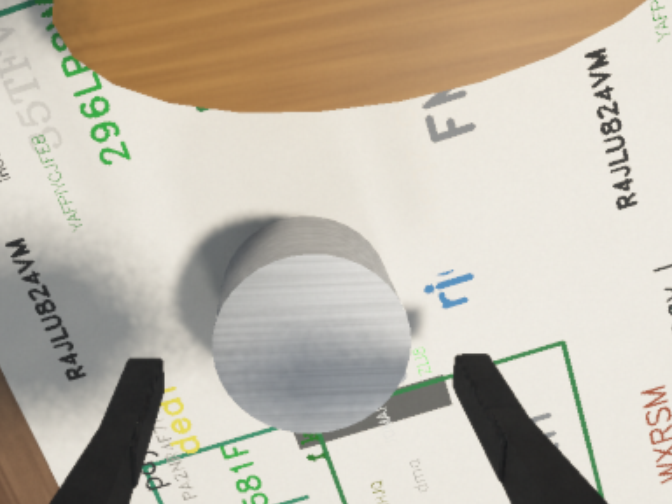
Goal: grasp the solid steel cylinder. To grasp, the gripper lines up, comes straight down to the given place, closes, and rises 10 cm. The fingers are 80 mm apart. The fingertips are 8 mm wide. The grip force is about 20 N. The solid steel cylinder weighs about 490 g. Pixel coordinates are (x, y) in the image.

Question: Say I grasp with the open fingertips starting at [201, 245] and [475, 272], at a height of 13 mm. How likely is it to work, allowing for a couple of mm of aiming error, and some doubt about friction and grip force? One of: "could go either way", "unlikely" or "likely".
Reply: could go either way
